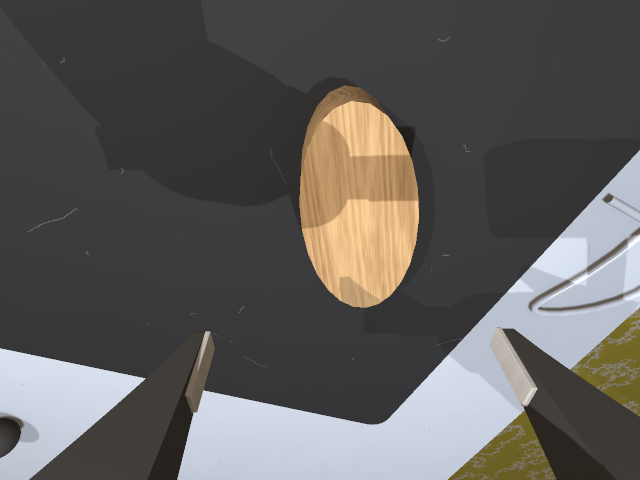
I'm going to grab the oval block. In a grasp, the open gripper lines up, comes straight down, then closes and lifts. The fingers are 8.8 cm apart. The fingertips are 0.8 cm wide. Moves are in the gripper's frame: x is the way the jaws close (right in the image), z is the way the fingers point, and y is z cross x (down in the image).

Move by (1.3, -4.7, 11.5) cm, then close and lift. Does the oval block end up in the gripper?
No
